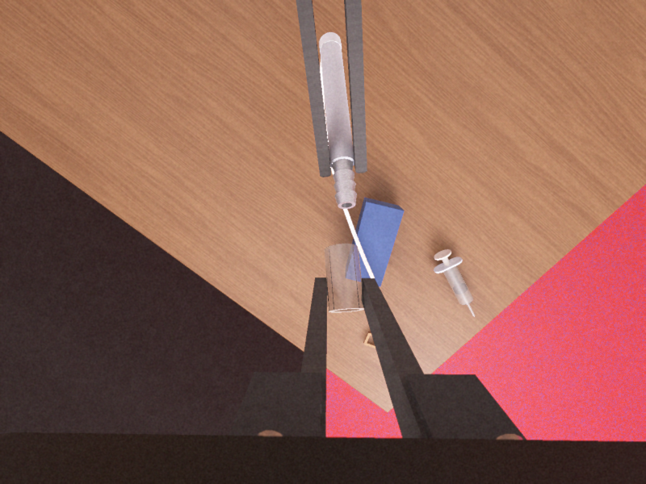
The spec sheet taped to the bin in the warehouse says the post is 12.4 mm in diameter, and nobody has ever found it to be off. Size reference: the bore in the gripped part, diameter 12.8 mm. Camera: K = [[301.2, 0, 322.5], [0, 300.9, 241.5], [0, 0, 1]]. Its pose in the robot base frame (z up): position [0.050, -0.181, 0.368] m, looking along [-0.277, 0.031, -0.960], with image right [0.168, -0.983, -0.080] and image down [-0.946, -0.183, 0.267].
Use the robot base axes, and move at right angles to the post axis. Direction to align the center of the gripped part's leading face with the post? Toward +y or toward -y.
-y

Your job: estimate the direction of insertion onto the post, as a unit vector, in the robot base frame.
[0.80, 0.25, -0.55]

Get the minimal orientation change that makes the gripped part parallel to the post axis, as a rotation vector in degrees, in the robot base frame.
[0, 0, 0]

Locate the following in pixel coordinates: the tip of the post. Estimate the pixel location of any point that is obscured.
(346, 205)

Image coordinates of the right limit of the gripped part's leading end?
(358, 246)

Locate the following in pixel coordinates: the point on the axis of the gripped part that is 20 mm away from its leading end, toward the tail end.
(344, 286)

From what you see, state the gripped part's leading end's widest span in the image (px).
34

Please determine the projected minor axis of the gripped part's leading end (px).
10

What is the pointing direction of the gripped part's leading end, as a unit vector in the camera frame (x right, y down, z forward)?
[-0.07, -0.95, 0.31]

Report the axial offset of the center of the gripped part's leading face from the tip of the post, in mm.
25

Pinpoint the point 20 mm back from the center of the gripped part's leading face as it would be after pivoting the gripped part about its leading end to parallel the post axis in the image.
(344, 286)

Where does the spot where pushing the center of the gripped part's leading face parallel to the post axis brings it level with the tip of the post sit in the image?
(337, 205)
